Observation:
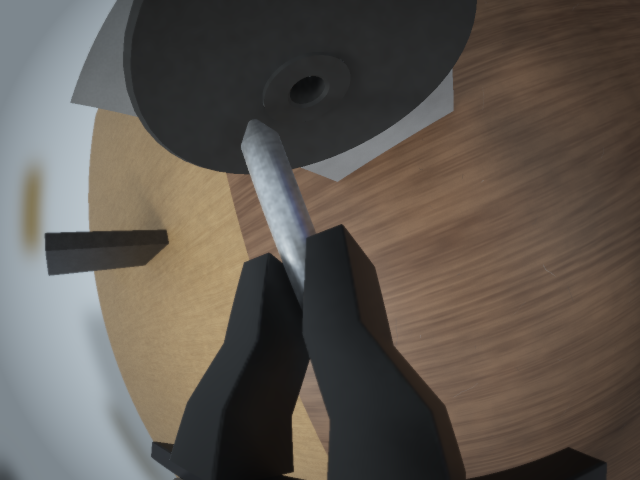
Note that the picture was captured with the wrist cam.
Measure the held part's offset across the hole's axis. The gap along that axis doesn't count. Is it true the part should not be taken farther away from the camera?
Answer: No
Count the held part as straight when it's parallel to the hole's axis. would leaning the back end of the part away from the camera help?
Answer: no
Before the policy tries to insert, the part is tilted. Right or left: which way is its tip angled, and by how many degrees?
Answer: Right, 5 degrees
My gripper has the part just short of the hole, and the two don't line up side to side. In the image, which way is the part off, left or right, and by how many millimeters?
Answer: Left, 17 mm
